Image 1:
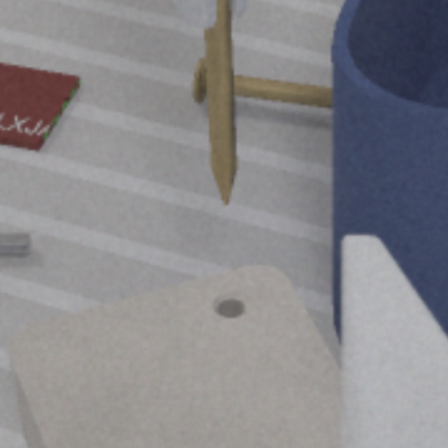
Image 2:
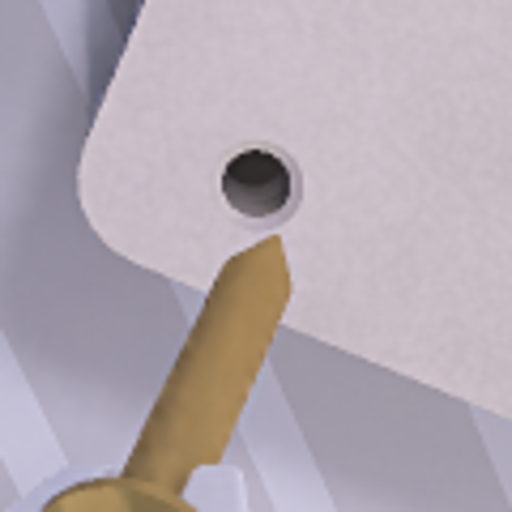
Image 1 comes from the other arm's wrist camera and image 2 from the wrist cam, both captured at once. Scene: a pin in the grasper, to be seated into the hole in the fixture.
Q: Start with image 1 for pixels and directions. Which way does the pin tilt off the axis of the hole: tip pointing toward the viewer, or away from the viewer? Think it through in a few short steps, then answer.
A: Tip at (226, 205)
30 mm back along its center line: (217, 29)
If it were straight, that would be at (217, 57)
The difference has a component of 35.4 px away from the viewer
At about 3.75 px/mm, that's 35.4 / 3.75 = 9.4 mm
Its tail end leans asin(9.4 / 30) = 18° that way, so its tip points toward the viewer
Answer: Toward
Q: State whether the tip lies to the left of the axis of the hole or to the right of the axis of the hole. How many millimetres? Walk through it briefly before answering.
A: Tip at (226, 205), hole at (231, 304)
Gap along the axis ≈ 23.9 mm
Pushed straight in, it lands at (231, 309)
Its miss has a component of 0.3 px to the right
Scale that way ≈ 5.71 px/mm
Offset = 0.3 / 5.71 = 0.1 mm
Answer: Right, 0.1 mm
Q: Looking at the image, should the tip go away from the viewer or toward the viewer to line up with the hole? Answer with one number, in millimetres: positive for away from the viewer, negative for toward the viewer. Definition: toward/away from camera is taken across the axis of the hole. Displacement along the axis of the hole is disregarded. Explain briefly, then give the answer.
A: Tip at (226, 205), hole at (231, 304)
Gap along the axis ≈ 23.9 mm
Pushed straight in, it lands at (231, 309)
Its miss has a component of 4.8 px toward the viewer
Scale that way ≈ 3.93 px/mm
Offset = 4.8 / 3.93 = 1.2 mm
Answer: 1.2
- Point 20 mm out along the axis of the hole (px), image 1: (226, 218)
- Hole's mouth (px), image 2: (256, 185)
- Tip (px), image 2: (276, 239)
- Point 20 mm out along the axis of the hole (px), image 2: (262, 241)
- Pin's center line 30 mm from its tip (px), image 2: (167, 476)
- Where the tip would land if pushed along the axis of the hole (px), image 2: (267, 172)
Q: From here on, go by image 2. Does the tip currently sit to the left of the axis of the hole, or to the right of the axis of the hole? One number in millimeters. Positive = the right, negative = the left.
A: 0.8
